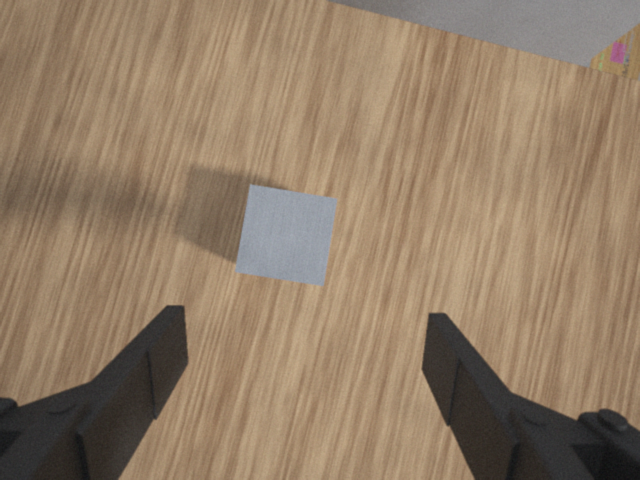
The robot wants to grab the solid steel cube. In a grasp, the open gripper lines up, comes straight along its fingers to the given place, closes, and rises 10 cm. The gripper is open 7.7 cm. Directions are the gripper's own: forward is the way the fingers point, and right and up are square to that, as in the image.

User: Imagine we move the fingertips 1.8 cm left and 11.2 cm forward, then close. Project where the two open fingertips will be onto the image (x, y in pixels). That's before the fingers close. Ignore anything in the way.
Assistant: (219, 238) and (344, 242)

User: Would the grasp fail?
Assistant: No

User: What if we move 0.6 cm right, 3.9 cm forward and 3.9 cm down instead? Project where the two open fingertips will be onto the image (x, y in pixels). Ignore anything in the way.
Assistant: (235, 365) and (403, 369)

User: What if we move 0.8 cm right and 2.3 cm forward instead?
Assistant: (228, 302) and (428, 308)

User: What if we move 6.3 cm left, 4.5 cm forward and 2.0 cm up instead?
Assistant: (68, 232) and (252, 238)

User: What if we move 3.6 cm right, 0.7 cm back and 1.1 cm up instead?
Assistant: (299, 317) and (555, 324)

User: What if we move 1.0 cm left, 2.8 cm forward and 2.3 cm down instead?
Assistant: (190, 347) and (376, 352)

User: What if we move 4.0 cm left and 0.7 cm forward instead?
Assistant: (75, 320) and (303, 326)

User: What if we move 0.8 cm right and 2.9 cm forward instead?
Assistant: (232, 297) and (424, 303)

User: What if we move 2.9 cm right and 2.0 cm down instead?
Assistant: (276, 390) and (501, 395)
